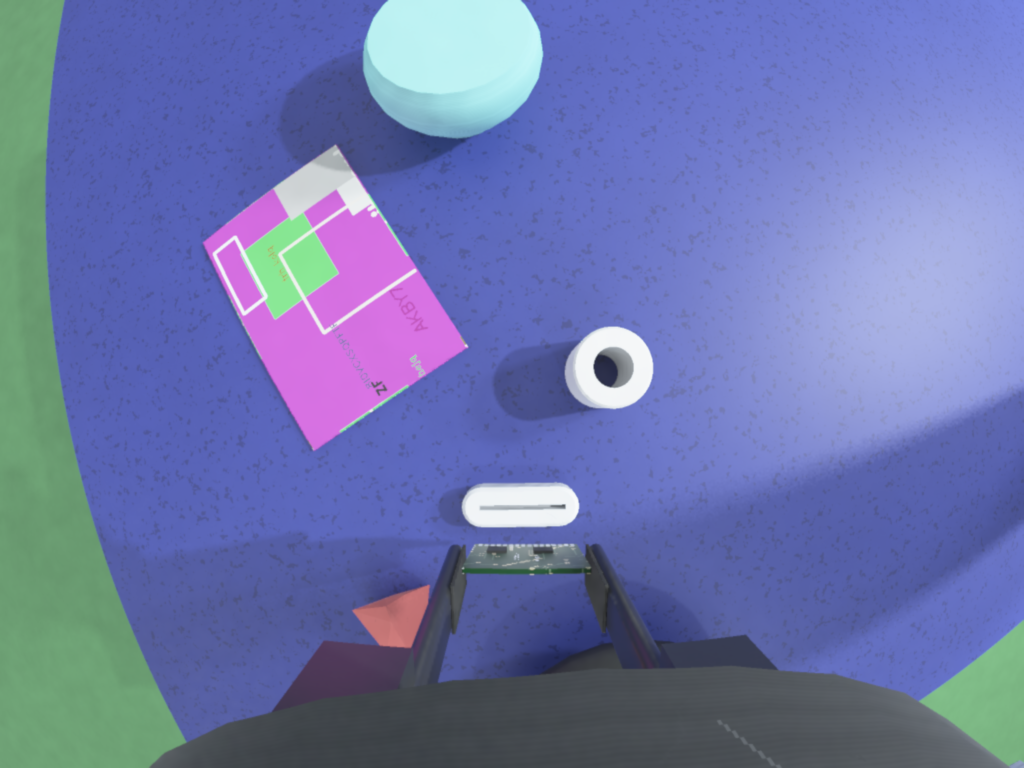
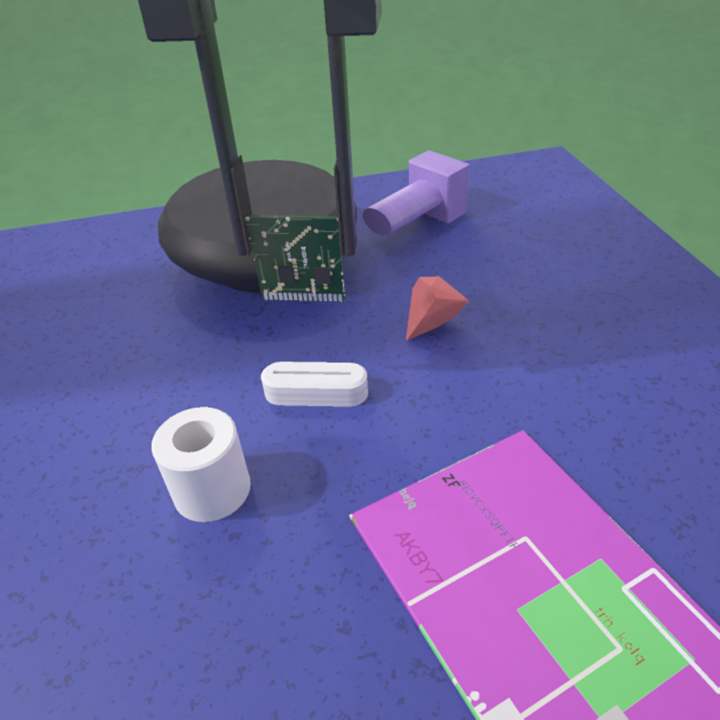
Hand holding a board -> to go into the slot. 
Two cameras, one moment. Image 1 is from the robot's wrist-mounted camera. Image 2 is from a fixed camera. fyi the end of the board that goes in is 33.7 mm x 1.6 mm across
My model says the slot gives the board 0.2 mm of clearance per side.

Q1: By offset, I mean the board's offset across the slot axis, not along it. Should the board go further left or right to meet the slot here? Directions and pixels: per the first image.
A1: left
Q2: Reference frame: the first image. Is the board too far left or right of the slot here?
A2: right
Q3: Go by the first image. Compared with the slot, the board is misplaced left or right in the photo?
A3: Right
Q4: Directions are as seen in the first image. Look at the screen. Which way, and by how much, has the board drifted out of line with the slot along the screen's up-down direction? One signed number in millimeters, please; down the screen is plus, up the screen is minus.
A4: +7 mm
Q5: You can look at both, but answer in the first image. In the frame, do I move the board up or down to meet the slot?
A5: up
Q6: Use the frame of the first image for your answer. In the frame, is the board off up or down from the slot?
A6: down
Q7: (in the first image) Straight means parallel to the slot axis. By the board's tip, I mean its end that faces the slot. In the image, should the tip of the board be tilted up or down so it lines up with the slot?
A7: up
